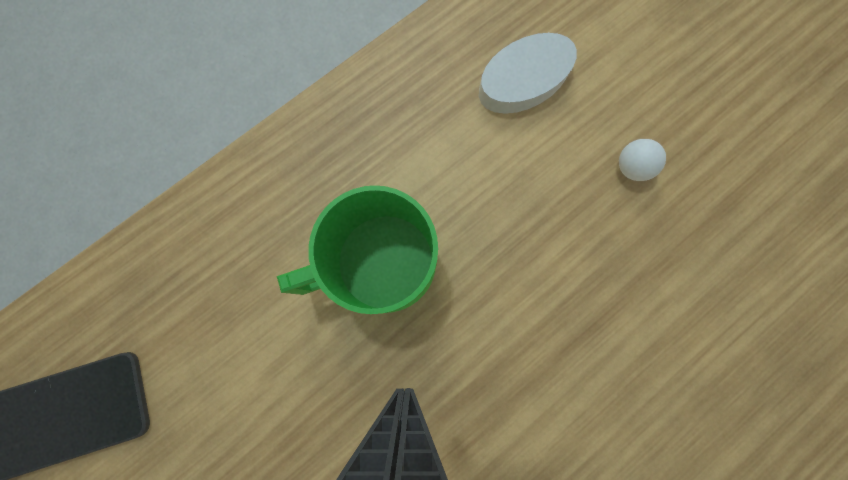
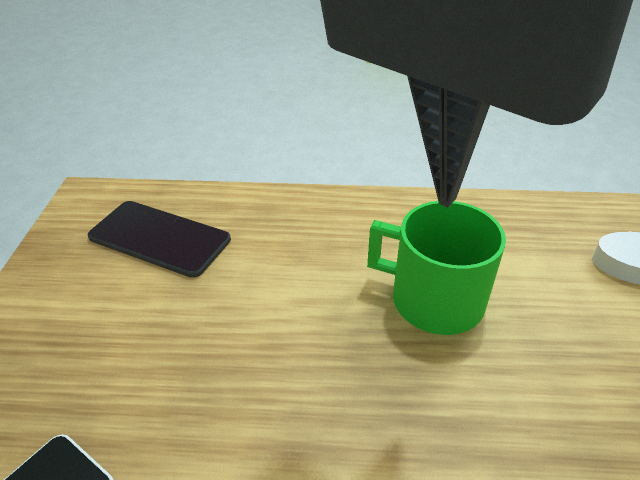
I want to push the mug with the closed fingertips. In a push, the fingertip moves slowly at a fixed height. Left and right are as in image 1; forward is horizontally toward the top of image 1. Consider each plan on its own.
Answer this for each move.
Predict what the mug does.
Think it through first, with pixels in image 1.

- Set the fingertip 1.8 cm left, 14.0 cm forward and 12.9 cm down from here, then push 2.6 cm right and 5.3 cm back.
Center of mass: [374, 259]
Path: [392, 174] to [425, 240]
Looking along the push, its line passes 4.2 cm left of the center of mass.
Pushing on the left turns it clockwise.
Answer: It slides, and turns clockwise by about 40° (seen from above).

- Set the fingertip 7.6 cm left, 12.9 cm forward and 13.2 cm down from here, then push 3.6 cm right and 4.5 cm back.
Center of mass: [374, 259]
Path: [319, 189] to [364, 245]
Looking along the push, its line passes 0.1 cm left of the center of mass.
That leaves almost no lever to turn it.
Answer: It slides along with almost no turn.

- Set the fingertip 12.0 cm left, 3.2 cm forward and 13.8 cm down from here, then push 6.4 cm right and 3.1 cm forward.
Center of mass: [374, 259]
Path: [259, 314] to [344, 274]
Looking along the push, its line passes 0.1 cm right of the center of mass.
That leaves almost no lever to turn it.
Answer: It slides along with almost no turn.

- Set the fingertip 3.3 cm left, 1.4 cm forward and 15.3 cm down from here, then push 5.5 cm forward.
Center of mass: [374, 259]
Path: [374, 337] to [375, 267]
Looking along the push, its line passes 0.1 cm left of the center of mass.
That leaves almost no lever to turn it.
Answer: It slides along with almost no turn.
